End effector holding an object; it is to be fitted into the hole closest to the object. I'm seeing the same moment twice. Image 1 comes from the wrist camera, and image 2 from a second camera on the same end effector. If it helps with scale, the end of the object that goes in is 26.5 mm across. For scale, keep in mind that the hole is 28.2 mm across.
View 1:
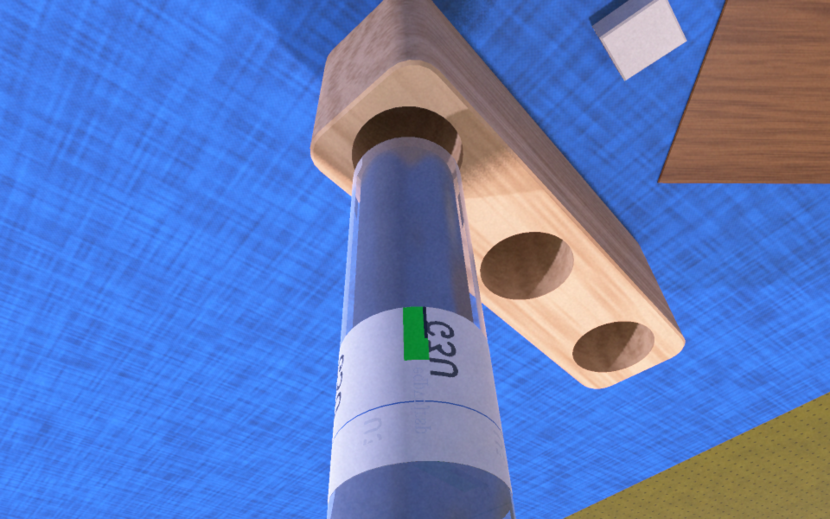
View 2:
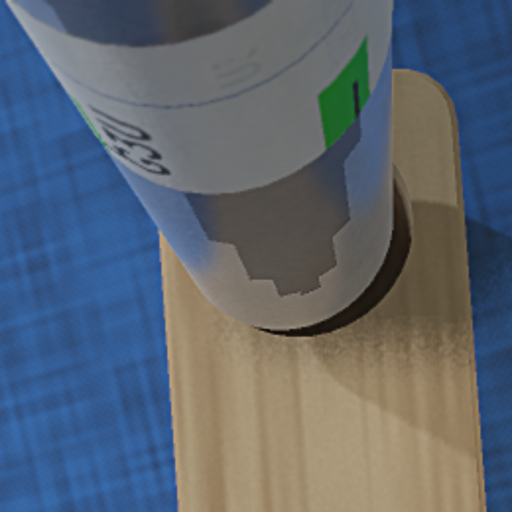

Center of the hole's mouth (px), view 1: [407, 157]
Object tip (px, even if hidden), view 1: [407, 182]
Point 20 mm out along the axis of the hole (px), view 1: [409, 205]
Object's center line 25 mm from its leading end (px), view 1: [409, 249]
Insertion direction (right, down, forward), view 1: [-0.03, -0.68, 0.73]
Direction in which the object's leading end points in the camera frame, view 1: [-0.03, -0.68, 0.73]
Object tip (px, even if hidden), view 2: [285, 227]
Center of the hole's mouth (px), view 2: [303, 231]
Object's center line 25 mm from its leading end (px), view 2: [264, 156]
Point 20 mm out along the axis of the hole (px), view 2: [290, 180]
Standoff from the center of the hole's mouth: 7.6 mm
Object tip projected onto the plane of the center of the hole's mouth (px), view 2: [291, 244]
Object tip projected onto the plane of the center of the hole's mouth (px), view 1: [406, 164]

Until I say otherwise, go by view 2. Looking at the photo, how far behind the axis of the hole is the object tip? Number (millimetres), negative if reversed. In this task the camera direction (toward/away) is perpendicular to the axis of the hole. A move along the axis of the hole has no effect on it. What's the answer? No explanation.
-1.1

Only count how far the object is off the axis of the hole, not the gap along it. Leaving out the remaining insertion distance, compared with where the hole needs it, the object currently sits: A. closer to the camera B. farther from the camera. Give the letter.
A

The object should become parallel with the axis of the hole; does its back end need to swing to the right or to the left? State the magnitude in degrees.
0.0°

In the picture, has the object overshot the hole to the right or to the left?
It has overshot to the left.

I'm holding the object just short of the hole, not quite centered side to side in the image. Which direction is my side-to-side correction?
Rightward.

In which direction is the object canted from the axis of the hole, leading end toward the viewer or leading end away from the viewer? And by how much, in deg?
0.0°

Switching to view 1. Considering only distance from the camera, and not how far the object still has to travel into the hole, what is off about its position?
It is too far from the camera

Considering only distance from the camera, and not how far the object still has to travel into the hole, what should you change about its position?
Move it closer to the camera
